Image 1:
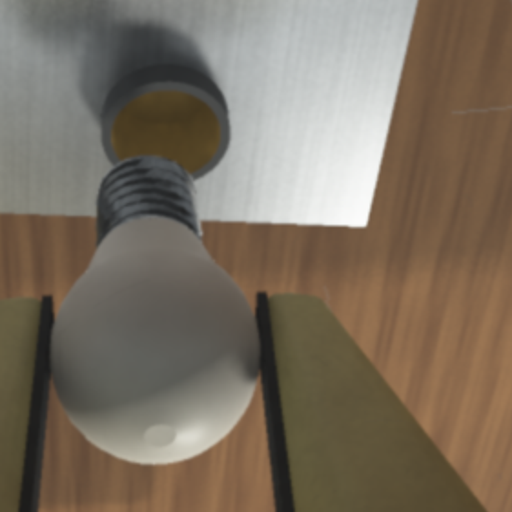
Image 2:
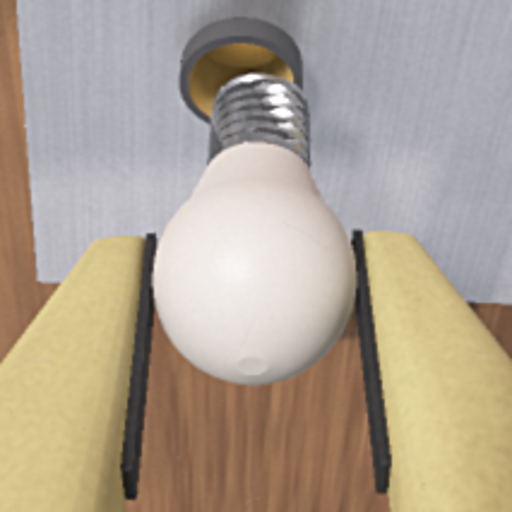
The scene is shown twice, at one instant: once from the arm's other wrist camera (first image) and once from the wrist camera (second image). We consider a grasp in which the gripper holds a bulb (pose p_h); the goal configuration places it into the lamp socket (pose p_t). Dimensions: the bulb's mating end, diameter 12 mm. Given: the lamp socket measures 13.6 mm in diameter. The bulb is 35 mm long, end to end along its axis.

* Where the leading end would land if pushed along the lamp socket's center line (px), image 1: (145, 154)

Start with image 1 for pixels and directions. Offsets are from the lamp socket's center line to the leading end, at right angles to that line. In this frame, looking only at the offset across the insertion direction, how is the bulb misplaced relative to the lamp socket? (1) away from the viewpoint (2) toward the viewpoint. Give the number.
1

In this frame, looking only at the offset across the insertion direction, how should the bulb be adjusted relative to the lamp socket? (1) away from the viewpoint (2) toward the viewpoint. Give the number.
2
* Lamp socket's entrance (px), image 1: (166, 136)

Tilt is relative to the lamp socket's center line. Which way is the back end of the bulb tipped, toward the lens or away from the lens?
Toward the lens

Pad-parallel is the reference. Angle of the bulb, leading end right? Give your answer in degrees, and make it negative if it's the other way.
-2
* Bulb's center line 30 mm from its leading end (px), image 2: (253, 318)
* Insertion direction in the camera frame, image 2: [-0.02, -0.58, 0.82]
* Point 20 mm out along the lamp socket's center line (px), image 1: (172, 247)
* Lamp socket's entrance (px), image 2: (241, 85)
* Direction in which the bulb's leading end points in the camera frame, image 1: [-0.07, -0.50, 0.86]
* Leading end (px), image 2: (260, 107)
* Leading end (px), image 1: (146, 193)
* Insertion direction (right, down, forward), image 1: [-0.05, -0.53, 0.85]
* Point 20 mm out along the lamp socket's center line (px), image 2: (237, 199)
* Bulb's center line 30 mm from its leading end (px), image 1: (157, 390)
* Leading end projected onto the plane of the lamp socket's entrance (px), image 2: (261, 68)
